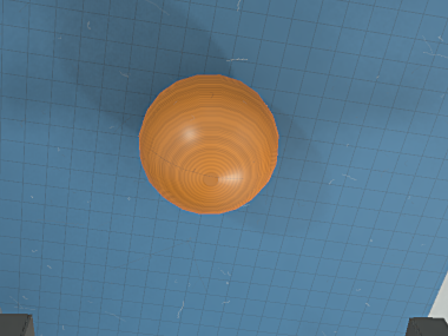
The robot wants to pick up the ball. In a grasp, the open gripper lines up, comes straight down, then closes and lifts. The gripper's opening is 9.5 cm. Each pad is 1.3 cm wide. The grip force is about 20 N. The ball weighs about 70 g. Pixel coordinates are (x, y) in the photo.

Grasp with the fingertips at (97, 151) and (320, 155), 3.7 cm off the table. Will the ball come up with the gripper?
Yes
